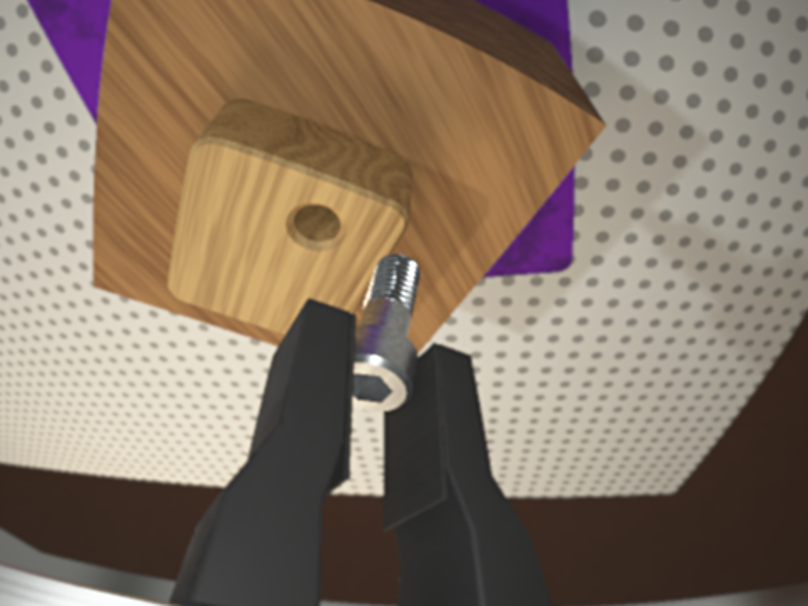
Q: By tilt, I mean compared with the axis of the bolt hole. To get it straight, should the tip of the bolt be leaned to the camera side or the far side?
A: Lean it 2° to the camera side.

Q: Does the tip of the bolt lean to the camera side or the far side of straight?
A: It leans to the far side, by 2°.

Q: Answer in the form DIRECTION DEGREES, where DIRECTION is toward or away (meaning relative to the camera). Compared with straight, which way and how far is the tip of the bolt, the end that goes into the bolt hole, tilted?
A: away 2

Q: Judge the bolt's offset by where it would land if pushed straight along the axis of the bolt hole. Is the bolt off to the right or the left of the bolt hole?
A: It's off to the right.

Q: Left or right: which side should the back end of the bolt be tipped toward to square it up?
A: Right
